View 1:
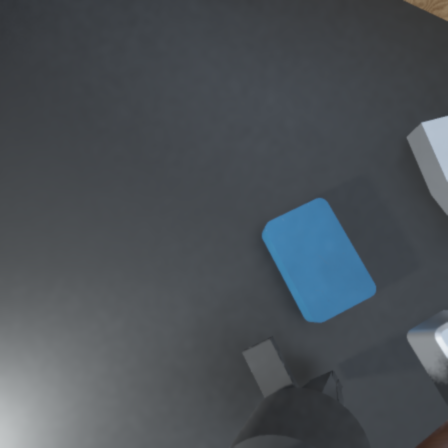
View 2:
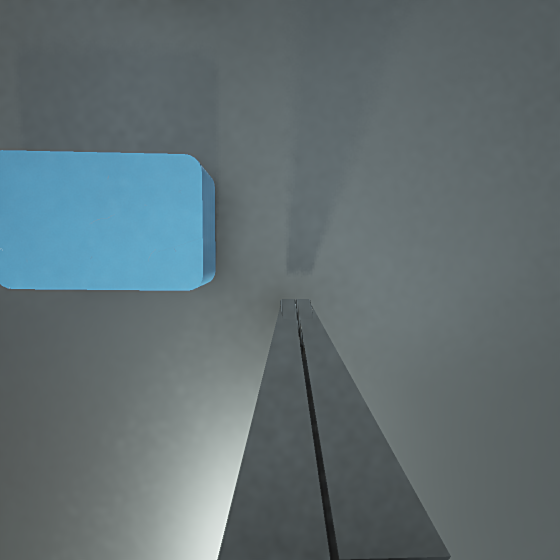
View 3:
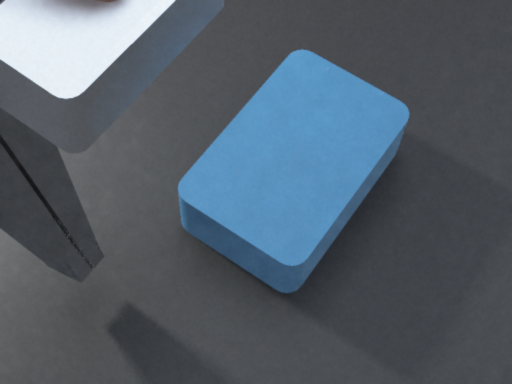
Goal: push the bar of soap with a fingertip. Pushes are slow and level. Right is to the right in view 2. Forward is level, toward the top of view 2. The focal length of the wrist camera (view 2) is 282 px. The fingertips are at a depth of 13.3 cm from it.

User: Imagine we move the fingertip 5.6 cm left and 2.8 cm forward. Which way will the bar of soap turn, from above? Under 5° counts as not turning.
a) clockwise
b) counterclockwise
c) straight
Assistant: c

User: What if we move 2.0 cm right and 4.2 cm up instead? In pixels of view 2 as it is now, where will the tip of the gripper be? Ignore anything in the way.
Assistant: [366, 345]
